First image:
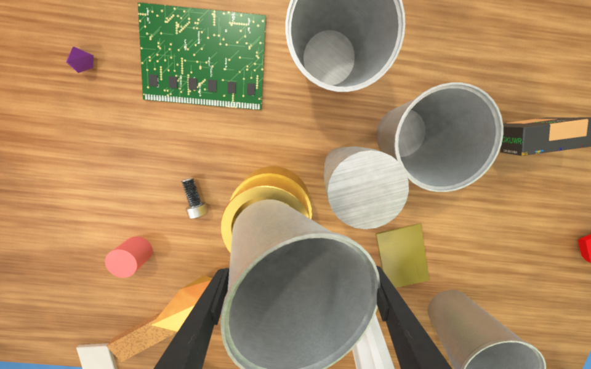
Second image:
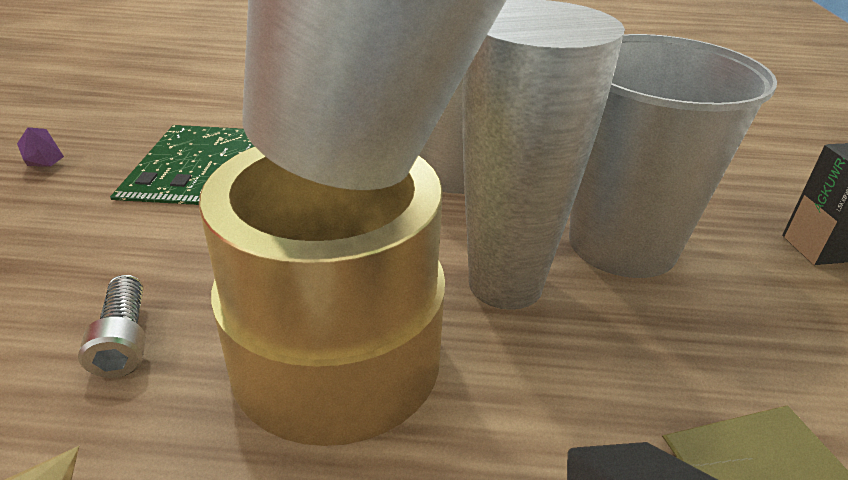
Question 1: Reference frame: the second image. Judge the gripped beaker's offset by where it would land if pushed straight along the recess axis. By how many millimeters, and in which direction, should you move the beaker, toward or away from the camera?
3 mm toward the camera
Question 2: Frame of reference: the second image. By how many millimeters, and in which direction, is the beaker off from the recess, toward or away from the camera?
3 mm away from the camera
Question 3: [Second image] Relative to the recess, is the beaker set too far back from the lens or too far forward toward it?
Too far back from the lens, 3 mm.
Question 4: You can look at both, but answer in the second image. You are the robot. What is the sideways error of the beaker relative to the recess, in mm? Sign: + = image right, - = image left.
+2 mm
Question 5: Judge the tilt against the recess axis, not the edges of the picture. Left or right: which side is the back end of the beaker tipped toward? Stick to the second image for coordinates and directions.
Right
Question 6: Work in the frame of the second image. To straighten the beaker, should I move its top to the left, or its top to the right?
Top to the left
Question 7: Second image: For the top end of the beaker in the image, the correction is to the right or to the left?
left
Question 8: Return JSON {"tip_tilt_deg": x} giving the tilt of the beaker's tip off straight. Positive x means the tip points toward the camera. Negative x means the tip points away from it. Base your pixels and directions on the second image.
{"tip_tilt_deg": -3.6}
